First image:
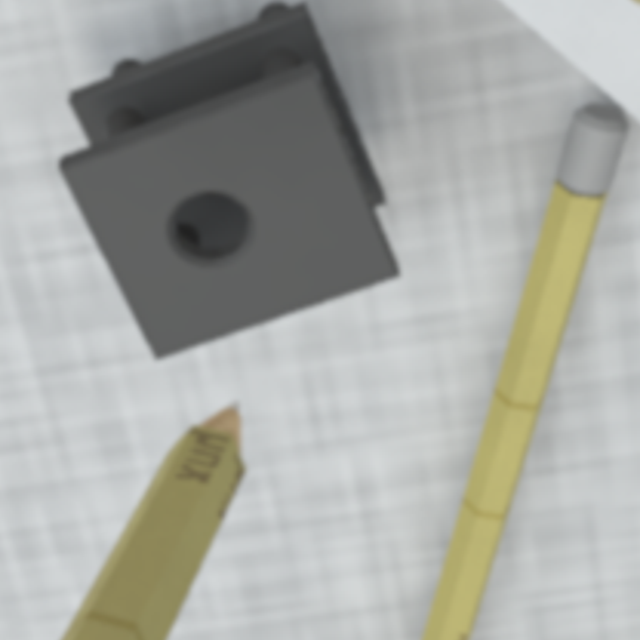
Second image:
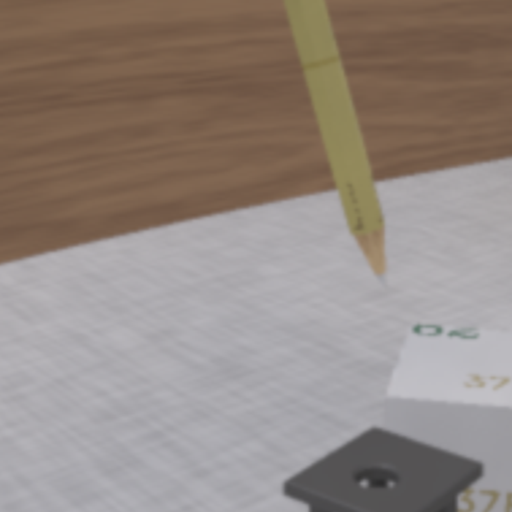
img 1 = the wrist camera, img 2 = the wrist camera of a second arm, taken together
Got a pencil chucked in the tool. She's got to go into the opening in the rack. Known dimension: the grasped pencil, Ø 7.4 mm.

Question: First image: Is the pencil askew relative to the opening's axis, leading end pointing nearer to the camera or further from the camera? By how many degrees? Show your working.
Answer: Leading end at (236, 404)
30 mm back along its center line: (158, 555)
If it were straight, that would be at (243, 612)
The difference has a component of 47.8 px nearer to the camera
At about 9.36 px/mm, that's 47.8 / 9.36 = 5.1 mm
Its rear end leans asin(5.1 / 30) = 10° that way, so its leading end points further from the camera
Answer: 10° further

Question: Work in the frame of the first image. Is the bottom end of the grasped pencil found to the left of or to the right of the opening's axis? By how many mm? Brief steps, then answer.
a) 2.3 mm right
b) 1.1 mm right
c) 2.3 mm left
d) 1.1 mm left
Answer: Leading end at (236, 404), opening at (211, 229)
Gap along the axis ≈ 39.6 mm
Pushed straight in, it lands at (230, 208)
Its miss has a component of 20.0 px to the right
Scale that way ≈ 8.53 px/mm
Offset = 20.0 / 8.53 = 2.3 mm
Answer: a

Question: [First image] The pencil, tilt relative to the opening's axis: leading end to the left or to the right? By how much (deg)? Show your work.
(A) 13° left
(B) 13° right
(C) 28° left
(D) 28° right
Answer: Leading end at (236, 404)
30 mm back along its center line: (158, 555)
If it were straight, that would be at (243, 612)
The difference has a component of 83.7 px to the left
At about 12.1 px/mm, that's 83.7 / 12.1 = 6.9 mm
Its rear end leans asin(6.9 / 30) = 13° that way, so its leading end points to the right
Answer: B

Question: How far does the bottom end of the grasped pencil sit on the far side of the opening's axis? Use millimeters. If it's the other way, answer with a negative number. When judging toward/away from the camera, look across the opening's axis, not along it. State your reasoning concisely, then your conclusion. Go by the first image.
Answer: The first image: leading end at (236, 404), opening at (211, 229)
The second image: leading end at (384, 287), opening at (377, 475)
Let g be the gap along the axis, d the offset away from the first image's camera, and s the offset to the right in the first image
s ≈ 2.3 mm
In the first image it looks 17.1 mm out along the axis: 0.49 g + 0.87 d - 0.01 s = 17.1
In the second image it looks 36.3 mm out along the axis: 0.87 g - 0.4 d + 0.28 s = 36.3
Solving: g = 39.7 mm, d = -2.7 mm
Answer: -2.7

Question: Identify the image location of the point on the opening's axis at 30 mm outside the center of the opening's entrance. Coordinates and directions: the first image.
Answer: (212, 372)

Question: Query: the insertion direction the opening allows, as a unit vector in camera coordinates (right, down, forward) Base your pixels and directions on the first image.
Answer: [0.03, -0.49, 0.87]

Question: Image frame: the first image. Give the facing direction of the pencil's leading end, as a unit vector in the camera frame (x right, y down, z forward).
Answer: [0.27, -0.32, 0.91]

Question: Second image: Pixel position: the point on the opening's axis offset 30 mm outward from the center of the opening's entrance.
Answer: (380, 339)

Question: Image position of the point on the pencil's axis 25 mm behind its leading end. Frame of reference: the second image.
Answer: (350, 165)

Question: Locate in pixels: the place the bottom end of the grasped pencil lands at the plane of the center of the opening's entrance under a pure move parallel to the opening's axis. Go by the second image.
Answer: (379, 466)

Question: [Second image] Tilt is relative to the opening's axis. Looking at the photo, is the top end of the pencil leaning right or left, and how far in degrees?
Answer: Left, 17°
